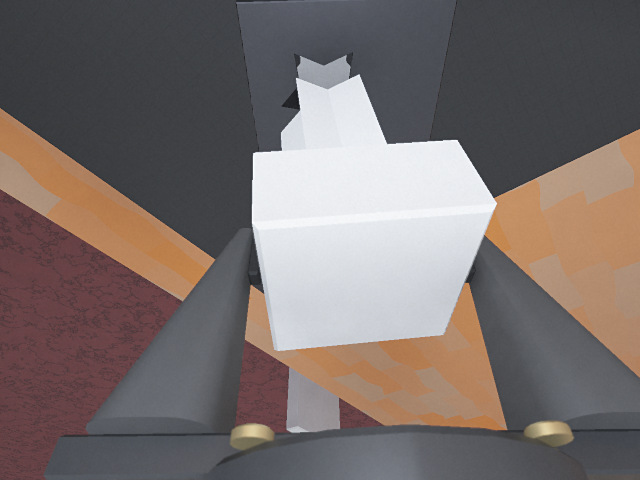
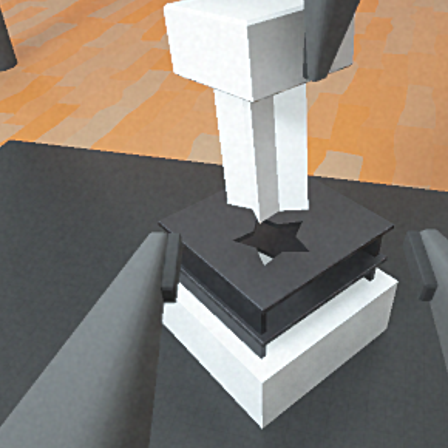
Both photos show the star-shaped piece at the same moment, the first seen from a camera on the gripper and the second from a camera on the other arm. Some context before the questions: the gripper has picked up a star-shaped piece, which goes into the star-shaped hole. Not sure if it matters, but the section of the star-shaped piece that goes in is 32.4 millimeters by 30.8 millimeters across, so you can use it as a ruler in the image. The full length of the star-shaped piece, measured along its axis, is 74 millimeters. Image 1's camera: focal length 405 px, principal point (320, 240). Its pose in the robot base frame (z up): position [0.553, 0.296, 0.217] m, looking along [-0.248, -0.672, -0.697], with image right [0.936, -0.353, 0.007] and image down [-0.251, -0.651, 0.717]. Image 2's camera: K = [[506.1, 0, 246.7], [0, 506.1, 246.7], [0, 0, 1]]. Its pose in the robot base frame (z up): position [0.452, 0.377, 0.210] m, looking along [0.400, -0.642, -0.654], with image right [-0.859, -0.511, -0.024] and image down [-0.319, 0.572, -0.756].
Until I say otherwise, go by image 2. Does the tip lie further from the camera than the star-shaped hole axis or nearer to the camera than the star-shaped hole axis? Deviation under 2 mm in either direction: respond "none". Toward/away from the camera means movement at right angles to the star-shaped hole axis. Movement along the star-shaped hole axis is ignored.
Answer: none
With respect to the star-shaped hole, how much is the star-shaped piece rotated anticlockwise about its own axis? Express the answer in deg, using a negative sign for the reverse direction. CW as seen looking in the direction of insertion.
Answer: -1
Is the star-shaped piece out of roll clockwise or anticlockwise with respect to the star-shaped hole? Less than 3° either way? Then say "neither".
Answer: neither
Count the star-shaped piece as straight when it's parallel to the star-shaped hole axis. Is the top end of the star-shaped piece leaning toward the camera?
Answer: No
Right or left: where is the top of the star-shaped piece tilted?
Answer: left
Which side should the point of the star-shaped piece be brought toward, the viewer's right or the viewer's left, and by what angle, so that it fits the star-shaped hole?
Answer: The viewer's left, 4°
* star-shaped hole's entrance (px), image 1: (324, 91)
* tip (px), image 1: (327, 116)
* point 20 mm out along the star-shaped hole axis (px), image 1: (325, 118)
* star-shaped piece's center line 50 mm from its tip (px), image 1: (350, 215)
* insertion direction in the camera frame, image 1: [-0.01, -0.72, 0.70]
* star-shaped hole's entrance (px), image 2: (273, 237)
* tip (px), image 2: (270, 199)
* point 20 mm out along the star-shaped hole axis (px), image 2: (273, 199)
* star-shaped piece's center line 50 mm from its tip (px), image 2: (262, 75)
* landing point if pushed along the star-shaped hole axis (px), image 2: (270, 238)
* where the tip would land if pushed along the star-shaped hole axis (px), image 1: (326, 88)
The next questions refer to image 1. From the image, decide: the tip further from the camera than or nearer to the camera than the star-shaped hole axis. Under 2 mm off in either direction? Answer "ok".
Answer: ok
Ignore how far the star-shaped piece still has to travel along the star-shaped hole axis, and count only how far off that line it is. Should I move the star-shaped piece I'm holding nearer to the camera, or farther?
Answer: I should move it farther.
